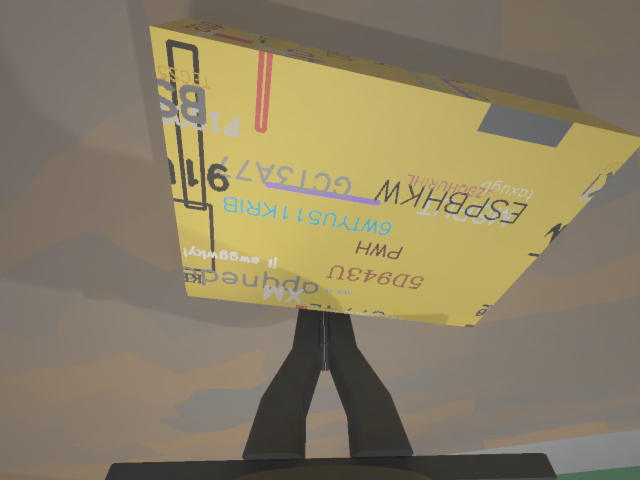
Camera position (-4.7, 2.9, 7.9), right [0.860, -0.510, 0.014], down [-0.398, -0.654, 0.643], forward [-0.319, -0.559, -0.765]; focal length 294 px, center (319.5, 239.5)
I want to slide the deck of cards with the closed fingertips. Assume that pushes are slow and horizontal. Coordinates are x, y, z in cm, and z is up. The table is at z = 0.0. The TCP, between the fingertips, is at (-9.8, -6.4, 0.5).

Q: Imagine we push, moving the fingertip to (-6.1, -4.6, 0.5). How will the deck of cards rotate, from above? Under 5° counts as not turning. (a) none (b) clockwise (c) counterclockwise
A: c

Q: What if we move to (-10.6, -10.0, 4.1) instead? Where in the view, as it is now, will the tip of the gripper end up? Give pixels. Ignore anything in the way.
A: (354, 443)

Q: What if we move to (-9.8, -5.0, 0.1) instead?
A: (306, 291)
